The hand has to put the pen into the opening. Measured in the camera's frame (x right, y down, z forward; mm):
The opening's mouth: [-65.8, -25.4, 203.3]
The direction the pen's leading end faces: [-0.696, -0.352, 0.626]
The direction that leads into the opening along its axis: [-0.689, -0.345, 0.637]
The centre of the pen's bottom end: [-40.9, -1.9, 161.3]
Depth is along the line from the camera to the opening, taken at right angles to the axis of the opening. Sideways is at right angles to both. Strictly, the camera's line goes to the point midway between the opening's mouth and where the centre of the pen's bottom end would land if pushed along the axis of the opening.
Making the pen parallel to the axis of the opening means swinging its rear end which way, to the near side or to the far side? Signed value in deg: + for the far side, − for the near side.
-1
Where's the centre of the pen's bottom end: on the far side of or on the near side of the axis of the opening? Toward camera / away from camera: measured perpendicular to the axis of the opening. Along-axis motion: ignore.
near side
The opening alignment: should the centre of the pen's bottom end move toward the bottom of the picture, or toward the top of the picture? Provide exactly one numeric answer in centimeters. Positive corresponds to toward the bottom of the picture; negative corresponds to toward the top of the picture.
-1.1
